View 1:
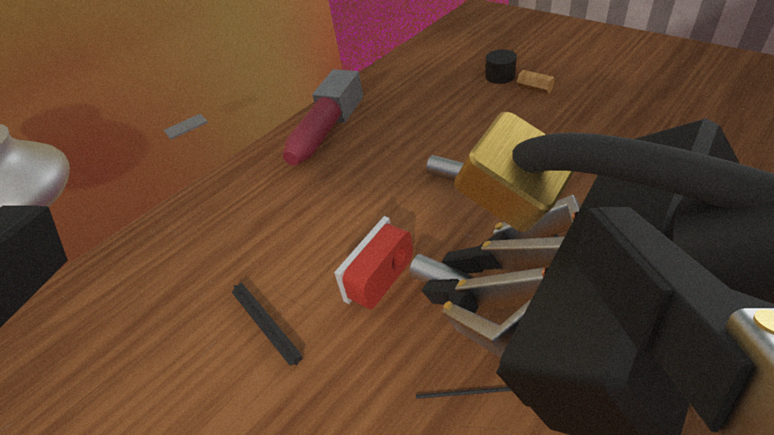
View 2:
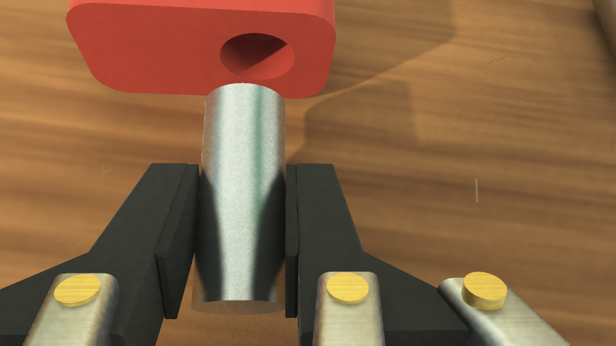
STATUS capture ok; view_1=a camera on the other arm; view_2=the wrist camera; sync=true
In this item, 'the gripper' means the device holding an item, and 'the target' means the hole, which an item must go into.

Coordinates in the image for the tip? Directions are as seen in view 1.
(415, 265)

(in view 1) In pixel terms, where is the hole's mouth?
(398, 258)

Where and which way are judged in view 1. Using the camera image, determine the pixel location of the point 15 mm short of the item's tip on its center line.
(437, 274)

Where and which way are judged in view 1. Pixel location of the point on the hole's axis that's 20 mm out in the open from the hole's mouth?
(425, 270)

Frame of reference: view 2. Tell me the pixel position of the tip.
(245, 105)

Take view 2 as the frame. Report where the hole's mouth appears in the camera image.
(257, 58)

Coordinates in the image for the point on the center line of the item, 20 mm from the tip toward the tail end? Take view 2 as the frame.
(242, 204)

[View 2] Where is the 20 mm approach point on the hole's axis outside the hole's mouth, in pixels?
(254, 142)

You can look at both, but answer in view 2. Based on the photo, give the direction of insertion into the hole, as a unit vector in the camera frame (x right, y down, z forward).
[-0.02, -0.91, 0.41]

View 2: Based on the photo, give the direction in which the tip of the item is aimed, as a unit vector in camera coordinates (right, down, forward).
[-0.02, -0.91, 0.40]

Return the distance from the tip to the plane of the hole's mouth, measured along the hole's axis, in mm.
14.2 mm

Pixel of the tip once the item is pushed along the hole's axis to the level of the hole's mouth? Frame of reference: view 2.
(247, 45)

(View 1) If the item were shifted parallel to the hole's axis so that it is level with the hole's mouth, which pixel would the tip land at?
(396, 256)

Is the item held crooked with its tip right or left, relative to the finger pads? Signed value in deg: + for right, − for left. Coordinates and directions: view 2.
-1

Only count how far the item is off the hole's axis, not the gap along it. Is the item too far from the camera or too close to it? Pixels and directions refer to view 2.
Too close to the camera, by 3.8 mm.

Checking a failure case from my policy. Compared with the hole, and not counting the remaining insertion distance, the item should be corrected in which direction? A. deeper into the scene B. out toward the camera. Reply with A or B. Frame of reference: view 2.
A

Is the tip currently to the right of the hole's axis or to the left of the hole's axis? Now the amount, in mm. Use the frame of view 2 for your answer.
Left, 2.0 mm

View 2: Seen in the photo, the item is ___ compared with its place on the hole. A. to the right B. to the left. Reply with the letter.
B
